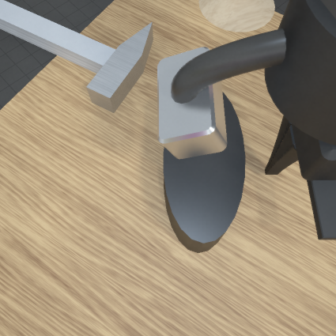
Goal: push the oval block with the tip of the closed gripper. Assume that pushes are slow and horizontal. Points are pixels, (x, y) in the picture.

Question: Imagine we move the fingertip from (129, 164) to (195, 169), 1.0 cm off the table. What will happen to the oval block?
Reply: It slides along with almost no turn.
